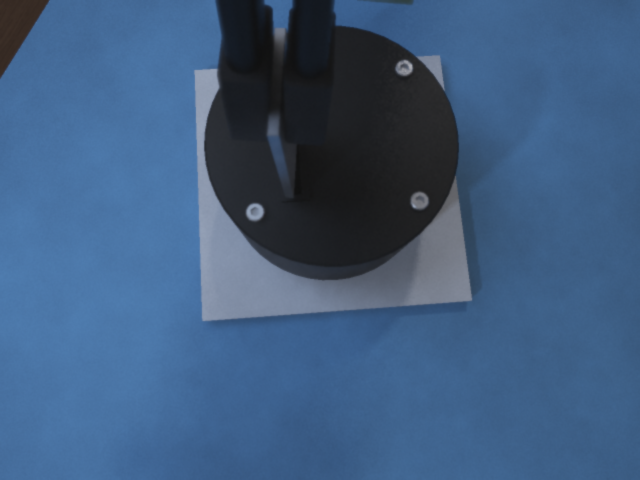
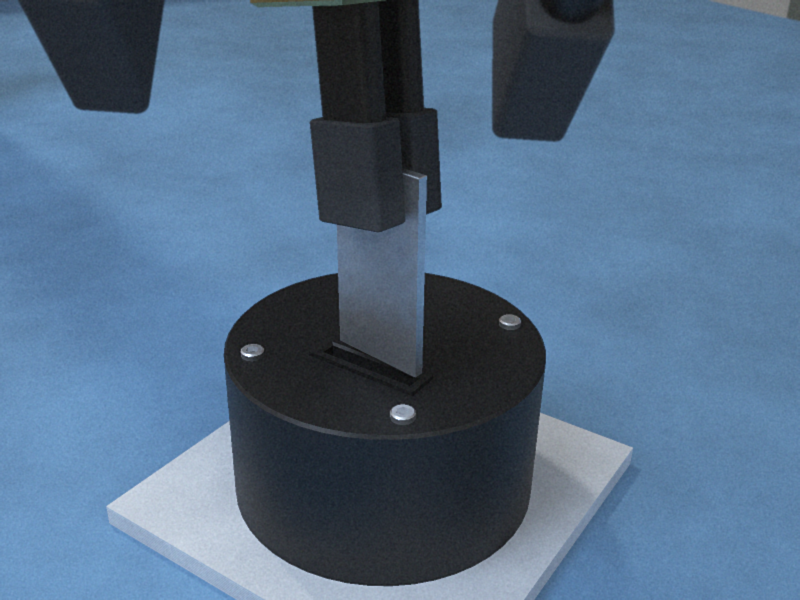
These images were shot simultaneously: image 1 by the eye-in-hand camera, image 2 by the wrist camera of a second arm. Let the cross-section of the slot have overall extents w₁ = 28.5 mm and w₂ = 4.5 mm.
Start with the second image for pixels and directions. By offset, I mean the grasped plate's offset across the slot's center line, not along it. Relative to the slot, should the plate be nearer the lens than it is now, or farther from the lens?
Farther
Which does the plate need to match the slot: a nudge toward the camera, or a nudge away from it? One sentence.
It needs a nudge away from the camera.
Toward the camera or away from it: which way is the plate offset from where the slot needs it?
Toward
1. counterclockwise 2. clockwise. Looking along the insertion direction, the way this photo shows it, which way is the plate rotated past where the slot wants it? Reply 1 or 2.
2
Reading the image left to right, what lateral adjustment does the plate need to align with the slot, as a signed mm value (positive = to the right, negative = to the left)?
-2.7 mm
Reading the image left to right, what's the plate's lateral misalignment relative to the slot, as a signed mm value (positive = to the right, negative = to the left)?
+2.7 mm
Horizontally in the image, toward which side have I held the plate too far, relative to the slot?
The right.
